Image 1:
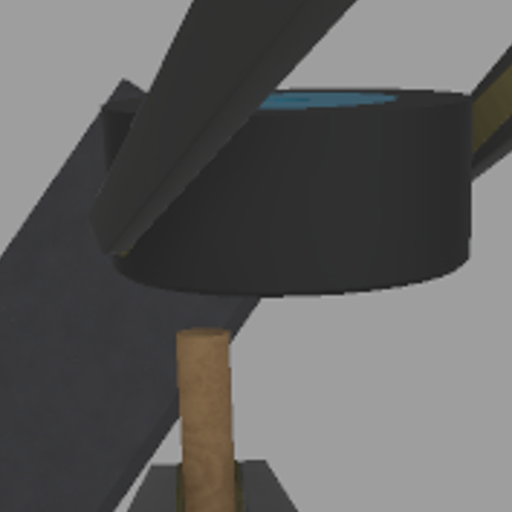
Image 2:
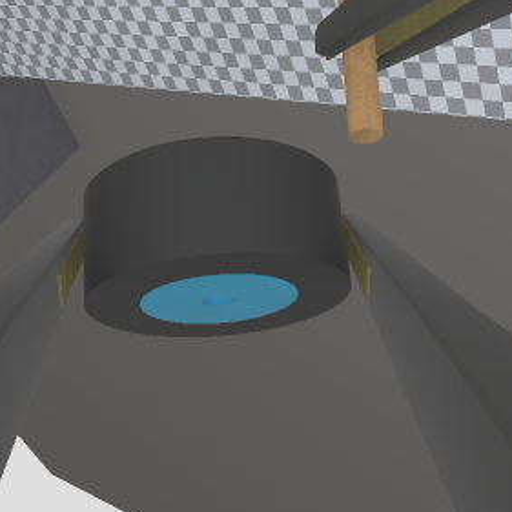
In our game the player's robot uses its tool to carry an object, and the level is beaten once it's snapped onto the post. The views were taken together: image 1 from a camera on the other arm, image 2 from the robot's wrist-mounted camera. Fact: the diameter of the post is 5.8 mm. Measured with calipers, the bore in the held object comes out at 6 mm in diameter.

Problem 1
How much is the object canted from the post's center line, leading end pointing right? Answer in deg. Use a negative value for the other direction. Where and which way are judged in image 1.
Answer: 0

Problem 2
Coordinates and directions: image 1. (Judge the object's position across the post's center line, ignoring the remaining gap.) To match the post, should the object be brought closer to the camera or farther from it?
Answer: Closer

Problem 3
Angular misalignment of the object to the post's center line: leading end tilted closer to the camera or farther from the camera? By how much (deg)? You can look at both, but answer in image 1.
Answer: Farther, 4 degrees

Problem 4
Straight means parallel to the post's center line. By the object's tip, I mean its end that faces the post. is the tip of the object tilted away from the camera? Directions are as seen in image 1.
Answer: yes
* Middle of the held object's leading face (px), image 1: [291, 261]
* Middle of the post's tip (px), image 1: [202, 332]
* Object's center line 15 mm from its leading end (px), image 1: [288, 140]
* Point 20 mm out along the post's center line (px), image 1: [194, 141]
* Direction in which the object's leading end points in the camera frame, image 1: [0.02, 0.94, 0.35]
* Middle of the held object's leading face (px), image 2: [211, 196]
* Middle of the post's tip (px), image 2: [366, 136]
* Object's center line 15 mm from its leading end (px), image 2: [217, 274]
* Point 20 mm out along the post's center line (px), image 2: [376, 249]
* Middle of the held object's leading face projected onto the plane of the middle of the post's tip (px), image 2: [211, 174]
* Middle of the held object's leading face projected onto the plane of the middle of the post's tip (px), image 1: [292, 294]

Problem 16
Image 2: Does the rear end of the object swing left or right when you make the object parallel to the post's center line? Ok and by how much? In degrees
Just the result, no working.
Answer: Left, 3 degrees

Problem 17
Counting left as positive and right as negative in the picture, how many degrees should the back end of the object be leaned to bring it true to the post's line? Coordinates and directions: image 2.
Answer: 3°
